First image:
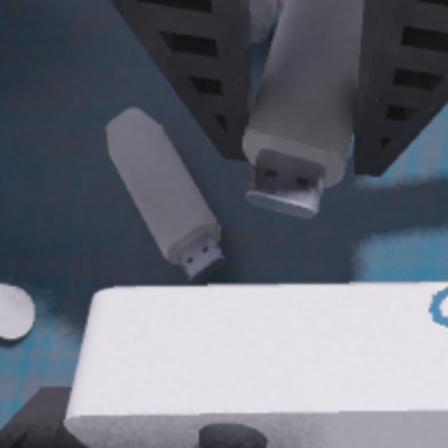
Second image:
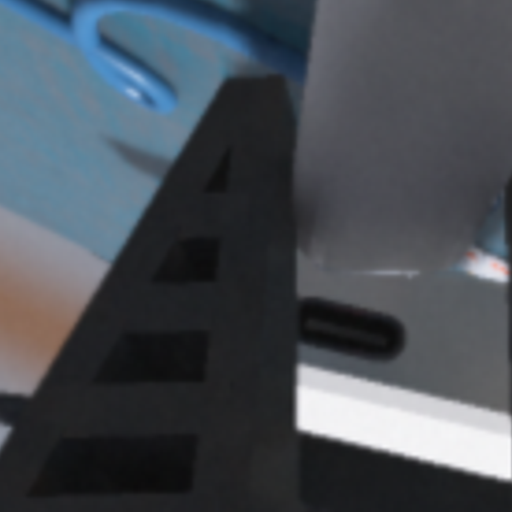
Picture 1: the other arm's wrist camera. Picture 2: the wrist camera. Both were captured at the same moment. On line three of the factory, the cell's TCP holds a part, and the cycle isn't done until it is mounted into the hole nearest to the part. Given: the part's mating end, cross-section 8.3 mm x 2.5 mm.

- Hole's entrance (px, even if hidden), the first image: [250, 307]
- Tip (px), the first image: [281, 206]
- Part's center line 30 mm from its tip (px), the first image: [328, 32]
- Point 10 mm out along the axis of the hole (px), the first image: [259, 235]
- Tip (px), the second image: [369, 258]
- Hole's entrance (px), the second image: [346, 329]
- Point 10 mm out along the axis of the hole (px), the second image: [343, 286]
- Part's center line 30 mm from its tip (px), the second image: [440, 52]
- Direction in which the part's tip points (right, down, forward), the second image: [-0.19, 0.32, 0.93]
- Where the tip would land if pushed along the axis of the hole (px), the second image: [369, 325]
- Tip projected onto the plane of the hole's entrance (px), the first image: [268, 311]
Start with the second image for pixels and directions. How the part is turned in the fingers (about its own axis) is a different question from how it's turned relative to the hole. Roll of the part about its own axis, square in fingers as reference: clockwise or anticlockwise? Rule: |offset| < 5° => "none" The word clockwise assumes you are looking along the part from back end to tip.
none
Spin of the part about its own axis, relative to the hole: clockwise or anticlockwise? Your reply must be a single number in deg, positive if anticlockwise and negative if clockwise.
+14
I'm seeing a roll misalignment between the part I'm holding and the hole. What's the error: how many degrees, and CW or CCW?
14° CCW
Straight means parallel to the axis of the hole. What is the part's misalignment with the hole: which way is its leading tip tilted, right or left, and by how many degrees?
Left, 7 degrees
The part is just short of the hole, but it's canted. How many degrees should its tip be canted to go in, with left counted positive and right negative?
-7°
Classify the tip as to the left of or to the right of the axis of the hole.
Right
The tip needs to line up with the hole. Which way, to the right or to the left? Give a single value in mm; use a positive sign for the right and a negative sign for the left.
-1.9
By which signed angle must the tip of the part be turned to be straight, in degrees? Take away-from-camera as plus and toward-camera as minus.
-2°
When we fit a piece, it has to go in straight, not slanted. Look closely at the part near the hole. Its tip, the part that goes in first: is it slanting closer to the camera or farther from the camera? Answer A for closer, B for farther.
B
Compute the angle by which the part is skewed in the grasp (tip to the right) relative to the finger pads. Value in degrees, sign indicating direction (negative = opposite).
-11
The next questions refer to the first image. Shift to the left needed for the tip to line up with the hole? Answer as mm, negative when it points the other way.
+1.9
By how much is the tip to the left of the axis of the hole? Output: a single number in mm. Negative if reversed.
-1.9
